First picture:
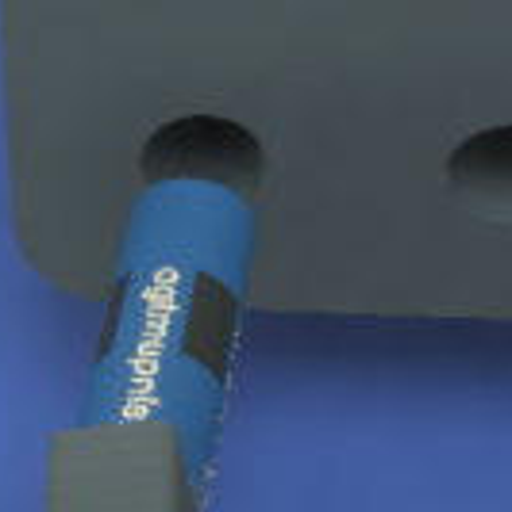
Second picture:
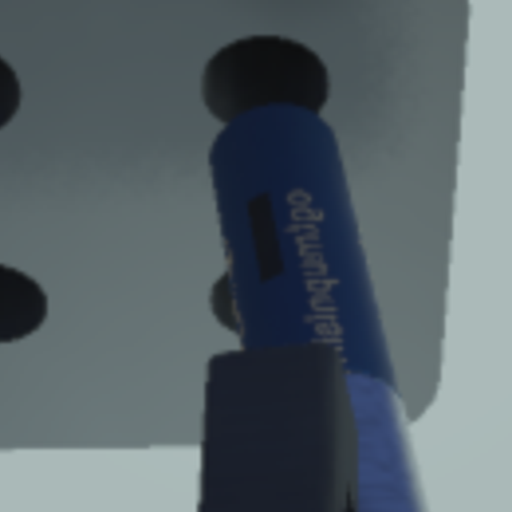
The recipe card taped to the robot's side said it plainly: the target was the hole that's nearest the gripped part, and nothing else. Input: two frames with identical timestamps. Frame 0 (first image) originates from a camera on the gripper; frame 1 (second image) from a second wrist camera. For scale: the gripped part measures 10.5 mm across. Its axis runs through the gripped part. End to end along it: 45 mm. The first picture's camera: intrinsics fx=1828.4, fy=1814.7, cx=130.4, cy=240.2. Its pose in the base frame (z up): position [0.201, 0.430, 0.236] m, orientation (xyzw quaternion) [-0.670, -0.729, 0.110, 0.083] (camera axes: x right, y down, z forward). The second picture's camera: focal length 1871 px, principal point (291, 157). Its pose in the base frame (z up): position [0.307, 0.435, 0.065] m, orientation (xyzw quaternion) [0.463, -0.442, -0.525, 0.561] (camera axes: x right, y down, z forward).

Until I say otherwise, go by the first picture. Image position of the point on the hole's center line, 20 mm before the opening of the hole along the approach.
(197, 330)

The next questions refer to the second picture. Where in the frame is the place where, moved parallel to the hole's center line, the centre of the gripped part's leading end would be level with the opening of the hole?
(271, 89)

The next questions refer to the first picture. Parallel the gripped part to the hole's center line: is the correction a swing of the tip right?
No

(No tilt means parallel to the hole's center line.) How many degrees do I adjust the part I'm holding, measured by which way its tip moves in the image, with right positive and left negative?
-7.1°

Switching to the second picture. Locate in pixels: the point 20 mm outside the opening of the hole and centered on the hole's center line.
(267, 254)

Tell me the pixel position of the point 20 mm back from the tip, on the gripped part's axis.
(309, 327)

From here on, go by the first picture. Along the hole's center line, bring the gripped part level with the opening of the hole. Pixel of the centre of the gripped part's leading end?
(196, 161)

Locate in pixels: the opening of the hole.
(203, 164)

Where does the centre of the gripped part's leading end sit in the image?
(194, 222)

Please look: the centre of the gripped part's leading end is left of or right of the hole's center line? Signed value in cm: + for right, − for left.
-0.1

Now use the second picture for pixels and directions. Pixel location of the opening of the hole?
(265, 86)

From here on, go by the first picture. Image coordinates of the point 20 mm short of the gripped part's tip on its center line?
(154, 403)

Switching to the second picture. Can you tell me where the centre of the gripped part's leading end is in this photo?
(272, 151)

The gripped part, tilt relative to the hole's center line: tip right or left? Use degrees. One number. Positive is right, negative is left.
-7.1
